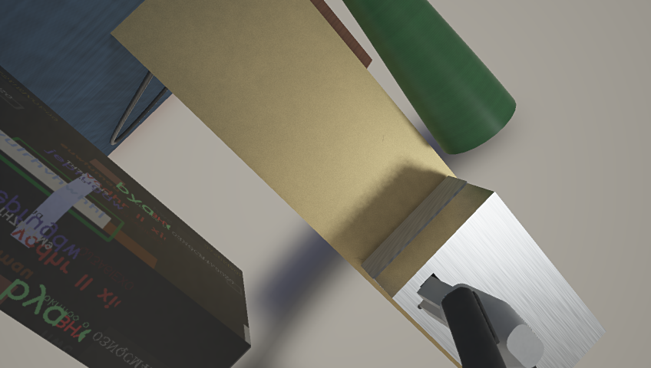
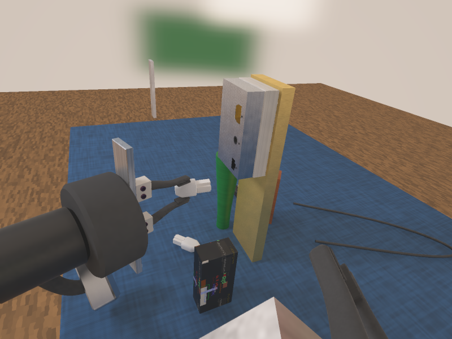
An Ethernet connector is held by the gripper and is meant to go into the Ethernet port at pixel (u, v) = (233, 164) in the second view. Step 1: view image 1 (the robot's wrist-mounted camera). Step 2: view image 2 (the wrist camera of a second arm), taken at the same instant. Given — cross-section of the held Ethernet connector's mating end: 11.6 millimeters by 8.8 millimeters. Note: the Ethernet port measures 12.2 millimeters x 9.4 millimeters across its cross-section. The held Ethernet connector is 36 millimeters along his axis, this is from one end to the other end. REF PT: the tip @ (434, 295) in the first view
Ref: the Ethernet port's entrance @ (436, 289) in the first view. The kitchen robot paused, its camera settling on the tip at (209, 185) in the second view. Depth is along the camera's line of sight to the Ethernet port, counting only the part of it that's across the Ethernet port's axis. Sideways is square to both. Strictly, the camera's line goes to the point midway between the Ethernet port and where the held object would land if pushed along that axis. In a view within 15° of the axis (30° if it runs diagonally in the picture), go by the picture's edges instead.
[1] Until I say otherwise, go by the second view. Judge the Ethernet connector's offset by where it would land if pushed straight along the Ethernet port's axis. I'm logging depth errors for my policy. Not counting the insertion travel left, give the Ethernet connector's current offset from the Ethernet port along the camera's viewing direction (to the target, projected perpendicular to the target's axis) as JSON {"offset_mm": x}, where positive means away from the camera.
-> {"offset_mm": 7.8}
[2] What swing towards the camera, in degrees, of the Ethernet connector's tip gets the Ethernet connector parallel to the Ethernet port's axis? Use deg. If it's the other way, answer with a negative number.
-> -8
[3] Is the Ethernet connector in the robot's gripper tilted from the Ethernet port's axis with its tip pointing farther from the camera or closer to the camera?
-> Closer
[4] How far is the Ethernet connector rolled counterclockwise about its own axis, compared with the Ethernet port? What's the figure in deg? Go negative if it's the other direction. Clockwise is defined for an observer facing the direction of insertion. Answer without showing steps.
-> 0
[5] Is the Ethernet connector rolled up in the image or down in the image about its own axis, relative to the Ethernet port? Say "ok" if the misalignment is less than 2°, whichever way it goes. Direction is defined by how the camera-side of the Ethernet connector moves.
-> ok
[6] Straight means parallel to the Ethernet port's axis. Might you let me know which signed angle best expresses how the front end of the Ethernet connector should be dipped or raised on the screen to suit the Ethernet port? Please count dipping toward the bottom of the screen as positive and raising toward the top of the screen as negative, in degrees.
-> -2°
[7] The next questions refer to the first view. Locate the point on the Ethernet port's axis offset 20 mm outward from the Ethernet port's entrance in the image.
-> (466, 315)
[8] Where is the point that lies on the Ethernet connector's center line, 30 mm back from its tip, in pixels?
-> (506, 335)
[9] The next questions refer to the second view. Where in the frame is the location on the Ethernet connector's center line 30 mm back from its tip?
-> (181, 188)
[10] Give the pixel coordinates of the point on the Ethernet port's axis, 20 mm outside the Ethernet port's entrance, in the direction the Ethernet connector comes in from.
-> (215, 166)
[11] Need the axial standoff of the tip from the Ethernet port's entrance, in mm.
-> 26.4 mm
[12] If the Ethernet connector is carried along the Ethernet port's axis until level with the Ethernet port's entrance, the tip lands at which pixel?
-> (232, 181)
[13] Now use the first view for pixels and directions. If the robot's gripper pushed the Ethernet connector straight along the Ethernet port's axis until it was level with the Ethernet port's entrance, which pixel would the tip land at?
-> (398, 263)
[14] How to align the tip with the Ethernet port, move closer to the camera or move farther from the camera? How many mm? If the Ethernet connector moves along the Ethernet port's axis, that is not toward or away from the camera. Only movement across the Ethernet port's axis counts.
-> Farther, 19.6 mm
